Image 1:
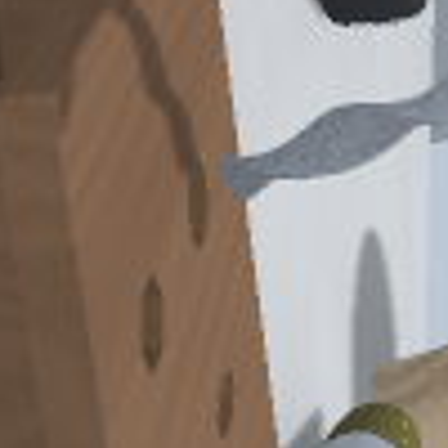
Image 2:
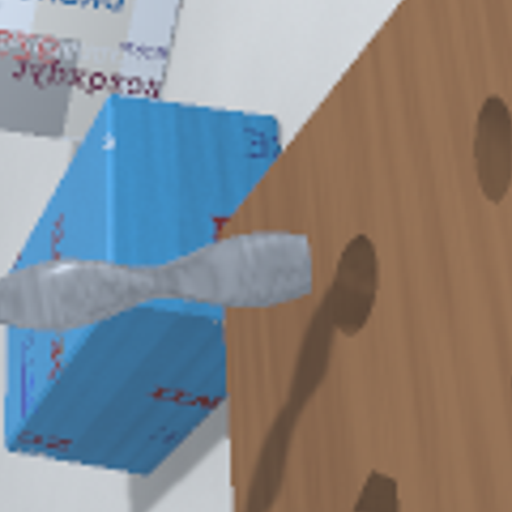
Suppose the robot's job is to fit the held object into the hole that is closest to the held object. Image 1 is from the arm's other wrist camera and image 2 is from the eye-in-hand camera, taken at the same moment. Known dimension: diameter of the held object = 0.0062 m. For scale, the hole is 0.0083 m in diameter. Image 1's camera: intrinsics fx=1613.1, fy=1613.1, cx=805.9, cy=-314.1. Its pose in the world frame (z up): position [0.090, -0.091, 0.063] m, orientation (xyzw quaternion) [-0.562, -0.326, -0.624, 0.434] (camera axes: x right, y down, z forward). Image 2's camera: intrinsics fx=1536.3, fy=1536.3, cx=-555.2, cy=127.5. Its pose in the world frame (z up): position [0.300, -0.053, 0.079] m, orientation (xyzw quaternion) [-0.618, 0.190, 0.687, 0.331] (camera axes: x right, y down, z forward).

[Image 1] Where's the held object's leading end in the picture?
(233, 179)

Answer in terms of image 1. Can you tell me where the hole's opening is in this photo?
(198, 202)

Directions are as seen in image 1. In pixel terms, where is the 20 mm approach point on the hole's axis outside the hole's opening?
(410, 176)

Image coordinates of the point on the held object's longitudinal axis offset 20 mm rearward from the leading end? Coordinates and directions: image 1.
(419, 109)

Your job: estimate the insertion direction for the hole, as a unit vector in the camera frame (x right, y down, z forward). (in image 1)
[-0.98, 0.08, -0.16]

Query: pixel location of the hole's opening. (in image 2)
(354, 285)

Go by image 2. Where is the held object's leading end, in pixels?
(307, 263)

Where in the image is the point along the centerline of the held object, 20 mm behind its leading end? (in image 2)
(52, 295)

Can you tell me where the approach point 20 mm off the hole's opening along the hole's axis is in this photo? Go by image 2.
(97, 245)

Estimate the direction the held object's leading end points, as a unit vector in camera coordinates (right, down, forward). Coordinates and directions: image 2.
[0.92, -0.17, -0.35]

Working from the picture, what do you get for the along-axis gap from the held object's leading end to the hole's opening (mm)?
3.0 mm

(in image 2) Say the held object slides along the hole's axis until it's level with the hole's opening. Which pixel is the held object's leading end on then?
(347, 269)

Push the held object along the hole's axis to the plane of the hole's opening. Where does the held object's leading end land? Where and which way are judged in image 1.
(200, 183)

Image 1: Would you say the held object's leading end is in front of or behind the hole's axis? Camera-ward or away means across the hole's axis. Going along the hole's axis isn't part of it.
behind

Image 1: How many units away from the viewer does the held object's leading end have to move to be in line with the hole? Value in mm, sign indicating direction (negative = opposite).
-1.3

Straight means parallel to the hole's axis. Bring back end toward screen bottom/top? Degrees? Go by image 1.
Toward screen bottom, 12°

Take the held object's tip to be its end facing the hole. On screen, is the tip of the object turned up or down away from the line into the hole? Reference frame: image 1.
down

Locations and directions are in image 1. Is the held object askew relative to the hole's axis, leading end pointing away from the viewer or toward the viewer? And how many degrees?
away, 18°

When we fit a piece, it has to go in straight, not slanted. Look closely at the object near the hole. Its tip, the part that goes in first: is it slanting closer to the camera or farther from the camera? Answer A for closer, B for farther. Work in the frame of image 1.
B

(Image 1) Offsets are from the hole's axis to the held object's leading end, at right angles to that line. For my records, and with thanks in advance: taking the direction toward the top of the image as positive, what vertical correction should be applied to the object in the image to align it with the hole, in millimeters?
-1.8 mm

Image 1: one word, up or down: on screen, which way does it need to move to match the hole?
down

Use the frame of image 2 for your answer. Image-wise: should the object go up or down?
Down

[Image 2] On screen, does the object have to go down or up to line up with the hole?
Down
